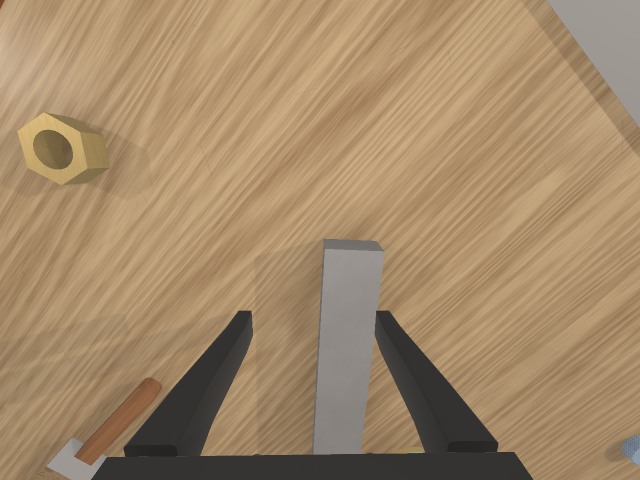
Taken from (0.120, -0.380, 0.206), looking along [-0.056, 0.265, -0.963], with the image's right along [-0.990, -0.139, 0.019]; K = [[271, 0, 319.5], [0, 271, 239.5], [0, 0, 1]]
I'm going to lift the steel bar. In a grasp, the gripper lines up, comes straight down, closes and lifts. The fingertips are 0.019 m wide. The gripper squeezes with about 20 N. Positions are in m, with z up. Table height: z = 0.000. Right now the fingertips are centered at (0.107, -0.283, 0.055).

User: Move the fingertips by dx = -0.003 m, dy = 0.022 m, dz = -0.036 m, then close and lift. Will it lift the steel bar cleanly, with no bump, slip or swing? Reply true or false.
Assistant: false

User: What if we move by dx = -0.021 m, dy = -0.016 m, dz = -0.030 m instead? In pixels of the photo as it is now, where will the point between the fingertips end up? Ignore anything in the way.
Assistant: (346, 284)

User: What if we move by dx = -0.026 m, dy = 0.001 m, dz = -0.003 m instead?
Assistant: (354, 326)

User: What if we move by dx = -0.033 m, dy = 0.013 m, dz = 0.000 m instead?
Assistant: (361, 346)

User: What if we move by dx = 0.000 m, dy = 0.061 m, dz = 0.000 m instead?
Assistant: (302, 400)
